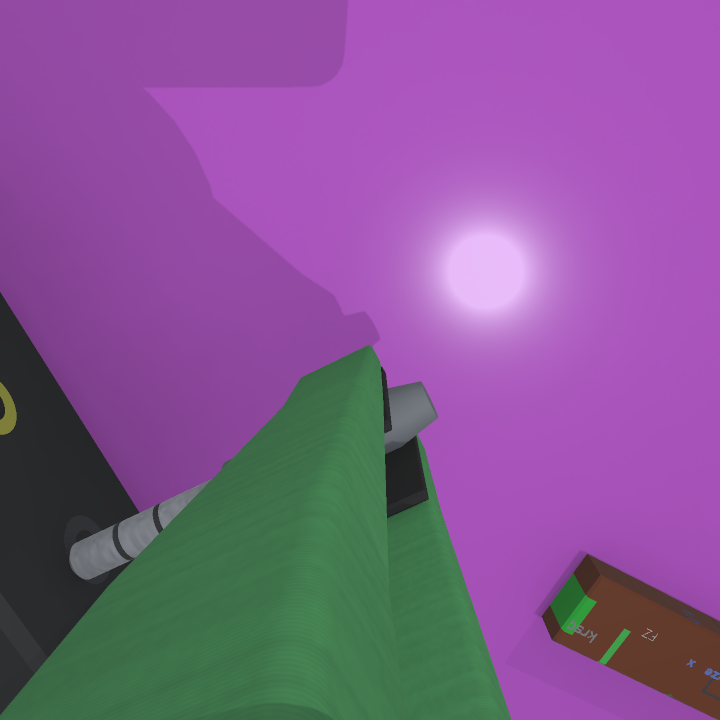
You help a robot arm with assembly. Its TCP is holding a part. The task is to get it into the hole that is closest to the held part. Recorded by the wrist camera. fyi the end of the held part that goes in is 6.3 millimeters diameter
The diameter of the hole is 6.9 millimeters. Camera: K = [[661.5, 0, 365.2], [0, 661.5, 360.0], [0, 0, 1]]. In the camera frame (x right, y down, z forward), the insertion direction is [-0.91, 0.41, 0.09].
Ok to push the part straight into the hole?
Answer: Not yet. Move the part 1 mm up in the image and 4 mm away from the camera. Then push it straight in.

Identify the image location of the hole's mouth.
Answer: [88, 549]

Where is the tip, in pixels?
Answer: [78, 563]

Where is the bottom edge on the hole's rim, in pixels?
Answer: [95, 568]

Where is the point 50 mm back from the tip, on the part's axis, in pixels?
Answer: [350, 436]

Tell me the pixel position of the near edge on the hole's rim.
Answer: [77, 554]

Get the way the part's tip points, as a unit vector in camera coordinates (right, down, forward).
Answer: [-0.89, 0.43, 0.12]

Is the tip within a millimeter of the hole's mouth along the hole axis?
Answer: yes

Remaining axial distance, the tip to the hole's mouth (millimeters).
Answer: 0 mm

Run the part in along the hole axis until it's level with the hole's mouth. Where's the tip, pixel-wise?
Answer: [77, 563]
